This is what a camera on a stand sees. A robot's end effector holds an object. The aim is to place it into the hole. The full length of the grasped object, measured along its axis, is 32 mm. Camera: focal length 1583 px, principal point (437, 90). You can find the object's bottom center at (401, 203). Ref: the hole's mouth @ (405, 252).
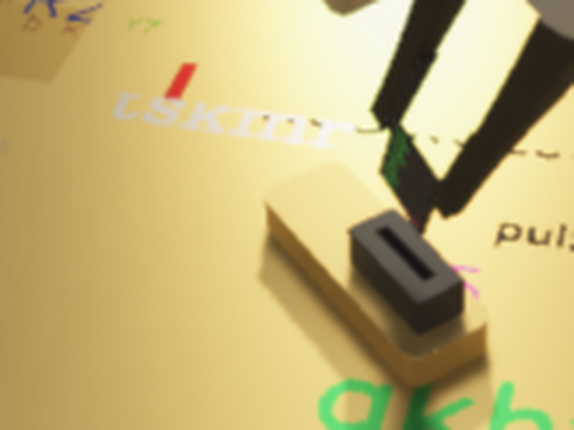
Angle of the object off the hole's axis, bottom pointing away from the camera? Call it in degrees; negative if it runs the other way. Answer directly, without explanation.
20

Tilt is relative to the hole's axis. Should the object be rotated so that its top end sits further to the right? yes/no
no

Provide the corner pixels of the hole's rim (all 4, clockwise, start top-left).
(376, 231), (387, 226), (434, 275), (424, 280)

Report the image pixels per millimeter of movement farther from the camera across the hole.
2.3

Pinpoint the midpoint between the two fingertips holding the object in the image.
(413, 163)

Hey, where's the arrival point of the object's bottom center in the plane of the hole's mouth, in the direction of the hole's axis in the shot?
(402, 254)
